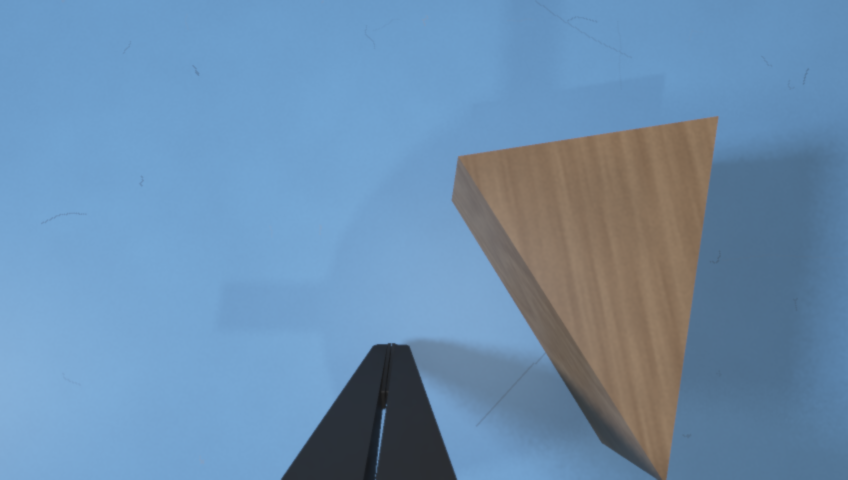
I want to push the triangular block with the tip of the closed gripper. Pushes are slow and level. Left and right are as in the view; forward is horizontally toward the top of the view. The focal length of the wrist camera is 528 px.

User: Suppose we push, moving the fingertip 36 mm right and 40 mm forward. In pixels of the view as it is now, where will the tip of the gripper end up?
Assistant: [531, 193]

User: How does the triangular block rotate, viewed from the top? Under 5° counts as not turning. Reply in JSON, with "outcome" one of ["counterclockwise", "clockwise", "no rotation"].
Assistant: {"outcome": "clockwise"}
